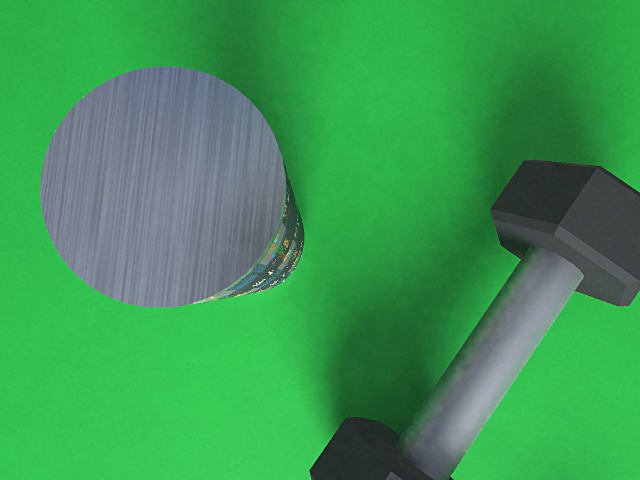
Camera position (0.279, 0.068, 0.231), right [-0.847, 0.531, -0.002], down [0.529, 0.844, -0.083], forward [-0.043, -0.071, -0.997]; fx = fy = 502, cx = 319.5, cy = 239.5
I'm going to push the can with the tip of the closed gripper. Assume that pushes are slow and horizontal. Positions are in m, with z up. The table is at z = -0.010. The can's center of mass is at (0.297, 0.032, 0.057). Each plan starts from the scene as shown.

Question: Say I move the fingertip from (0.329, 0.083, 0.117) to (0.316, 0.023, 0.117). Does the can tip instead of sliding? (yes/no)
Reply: yes

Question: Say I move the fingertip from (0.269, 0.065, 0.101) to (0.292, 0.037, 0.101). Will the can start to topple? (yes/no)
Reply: yes
